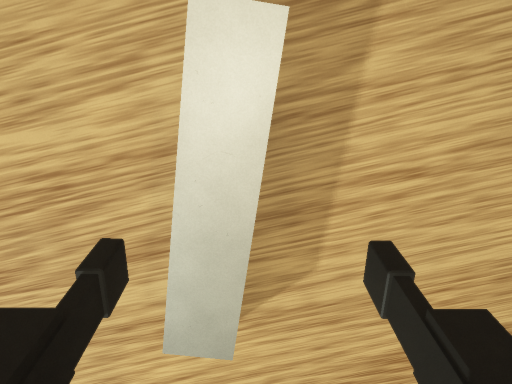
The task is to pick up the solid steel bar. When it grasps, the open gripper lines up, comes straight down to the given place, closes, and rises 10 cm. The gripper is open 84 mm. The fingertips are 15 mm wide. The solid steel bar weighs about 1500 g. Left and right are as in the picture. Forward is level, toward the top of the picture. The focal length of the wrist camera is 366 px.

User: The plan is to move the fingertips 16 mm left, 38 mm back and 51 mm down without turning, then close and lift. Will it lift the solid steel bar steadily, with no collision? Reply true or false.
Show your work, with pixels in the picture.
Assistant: Open fingertips: (135, 272) and (297, 273)
Their height above the table: 19 mm
Way in: clear.
The fingers overlap it by 11 mm from their tips.
Width at the pads: 39 mm
Once gripped, the pads press on it about 5° from head-on.
Weight: about 1500 g
Center of mass: (217, 197), 41 mm horizontally from the middle of where it's gripped
That's more twist than the pads can resist.
Answer: false

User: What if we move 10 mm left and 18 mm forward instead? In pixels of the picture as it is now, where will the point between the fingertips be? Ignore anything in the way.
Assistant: (217, 213)

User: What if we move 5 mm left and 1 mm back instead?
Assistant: (232, 262)
